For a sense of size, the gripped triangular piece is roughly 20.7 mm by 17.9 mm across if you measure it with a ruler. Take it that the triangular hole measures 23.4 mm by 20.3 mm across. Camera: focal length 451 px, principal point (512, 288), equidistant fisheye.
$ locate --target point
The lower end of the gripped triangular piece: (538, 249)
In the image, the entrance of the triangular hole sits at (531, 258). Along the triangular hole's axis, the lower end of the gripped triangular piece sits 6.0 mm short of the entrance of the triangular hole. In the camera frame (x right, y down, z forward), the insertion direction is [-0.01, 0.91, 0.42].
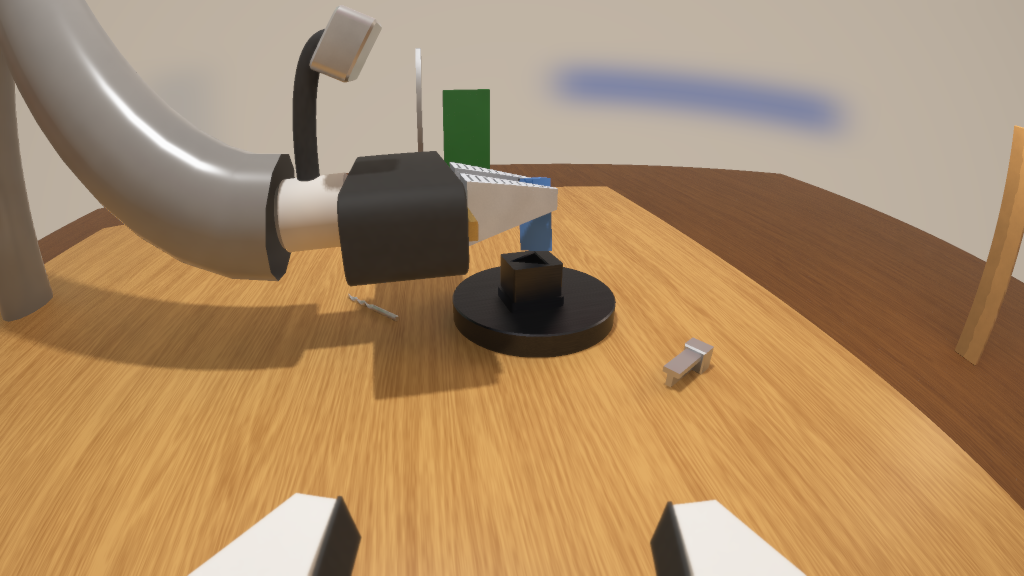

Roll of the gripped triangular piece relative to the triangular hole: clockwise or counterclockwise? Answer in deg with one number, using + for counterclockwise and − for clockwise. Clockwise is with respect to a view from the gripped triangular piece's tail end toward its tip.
-4
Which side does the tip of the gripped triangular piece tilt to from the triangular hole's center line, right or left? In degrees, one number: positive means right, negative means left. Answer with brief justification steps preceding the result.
Tip at (538, 249)
30 mm back along its center line: (536, 203)
If it were straight, that would be at (539, 204)
The difference has a component of 2.6 px left
At about 1.58 px/mm, that's 2.6 / 1.58 = 1.6 mm
Its tail end leans asin(1.6 / 30) = 3° that way, so its tip points right
Final answer: +3
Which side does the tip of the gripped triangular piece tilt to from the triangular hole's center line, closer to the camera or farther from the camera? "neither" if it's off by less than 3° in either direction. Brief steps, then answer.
If it were straight, the gripped triangular piece would be seen about 70° from end-on
It's seen about 79° from end-on
Its tail end leans 79 - 70 = 9° farther from the camera, so its tip points closer to the camera
Final answer: Closer
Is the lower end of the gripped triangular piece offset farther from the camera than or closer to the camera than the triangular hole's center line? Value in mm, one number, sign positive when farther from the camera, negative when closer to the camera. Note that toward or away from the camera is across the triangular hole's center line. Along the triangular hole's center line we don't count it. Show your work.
Tip at (538, 249), triangular hole at (531, 258)
Gap along the axis ≈ 6.0 mm
Pushed straight in, it lands at (537, 257)
Its miss has a component of 1.4 px farther from the camera
Scale that way ≈ 0.55 px/mm
Offset = 1.4 / 0.55 = 2.5 mm
Final answer: +2.5
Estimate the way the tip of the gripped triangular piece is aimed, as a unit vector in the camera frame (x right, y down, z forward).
[0.04, 0.96, 0.28]
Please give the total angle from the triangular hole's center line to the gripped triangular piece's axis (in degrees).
9°
